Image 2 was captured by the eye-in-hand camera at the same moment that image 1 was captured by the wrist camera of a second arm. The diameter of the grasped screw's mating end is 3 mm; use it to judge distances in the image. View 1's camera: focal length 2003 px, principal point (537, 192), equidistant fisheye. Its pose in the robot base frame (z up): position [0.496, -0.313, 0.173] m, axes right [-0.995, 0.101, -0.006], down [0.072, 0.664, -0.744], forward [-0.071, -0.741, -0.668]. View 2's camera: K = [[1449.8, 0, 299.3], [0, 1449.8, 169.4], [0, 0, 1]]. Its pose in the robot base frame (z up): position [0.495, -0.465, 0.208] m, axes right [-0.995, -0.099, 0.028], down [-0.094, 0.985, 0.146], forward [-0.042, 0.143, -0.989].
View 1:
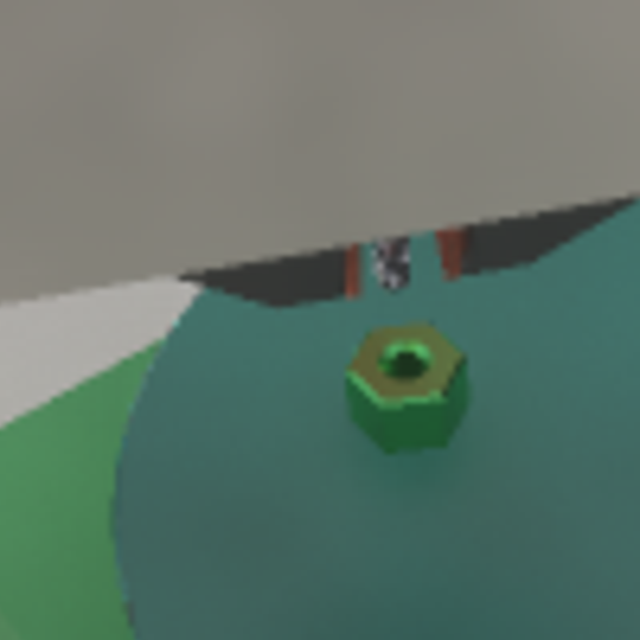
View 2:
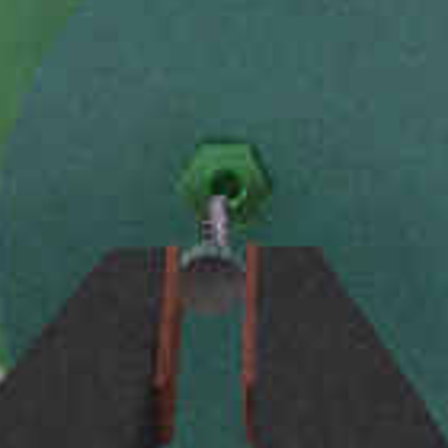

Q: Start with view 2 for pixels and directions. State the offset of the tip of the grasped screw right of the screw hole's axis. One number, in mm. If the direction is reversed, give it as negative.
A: -1
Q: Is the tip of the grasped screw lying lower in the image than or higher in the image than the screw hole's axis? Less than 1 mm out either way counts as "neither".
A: neither
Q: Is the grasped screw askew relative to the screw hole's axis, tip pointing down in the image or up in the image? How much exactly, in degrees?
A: Up, 17°
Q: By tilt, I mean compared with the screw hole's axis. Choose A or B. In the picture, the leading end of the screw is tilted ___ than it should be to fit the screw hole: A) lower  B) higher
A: B
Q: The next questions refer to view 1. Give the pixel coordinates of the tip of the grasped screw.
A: (393, 277)
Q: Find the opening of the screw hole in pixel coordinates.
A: (405, 360)
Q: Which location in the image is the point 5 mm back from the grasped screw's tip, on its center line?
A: (391, 249)
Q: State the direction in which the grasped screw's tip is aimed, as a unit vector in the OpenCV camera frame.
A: [-0.03, 0.52, 0.85]
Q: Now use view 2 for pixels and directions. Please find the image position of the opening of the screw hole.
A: (226, 187)
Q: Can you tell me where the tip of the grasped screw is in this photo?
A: (218, 207)
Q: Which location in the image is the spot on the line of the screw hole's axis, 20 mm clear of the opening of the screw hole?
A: (221, 218)
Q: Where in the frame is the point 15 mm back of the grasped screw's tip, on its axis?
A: (211, 274)
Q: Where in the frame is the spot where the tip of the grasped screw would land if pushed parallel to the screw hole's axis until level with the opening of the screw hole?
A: (221, 191)
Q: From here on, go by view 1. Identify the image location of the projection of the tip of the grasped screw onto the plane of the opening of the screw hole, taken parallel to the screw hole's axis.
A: (400, 364)
